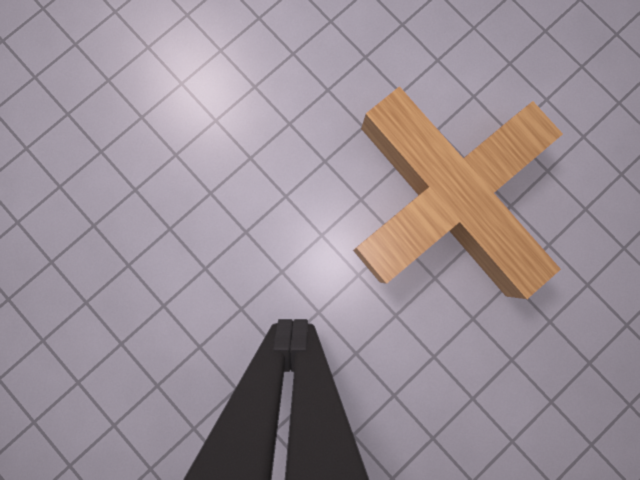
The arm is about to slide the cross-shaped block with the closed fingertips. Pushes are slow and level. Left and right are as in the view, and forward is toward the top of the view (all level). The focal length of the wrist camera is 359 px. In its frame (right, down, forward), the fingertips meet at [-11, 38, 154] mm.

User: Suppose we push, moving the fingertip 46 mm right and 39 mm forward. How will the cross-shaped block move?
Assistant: It slides along with almost no turn.

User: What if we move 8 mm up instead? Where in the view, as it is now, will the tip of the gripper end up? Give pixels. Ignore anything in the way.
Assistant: [291, 332]

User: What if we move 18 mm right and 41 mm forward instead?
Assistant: [335, 233]
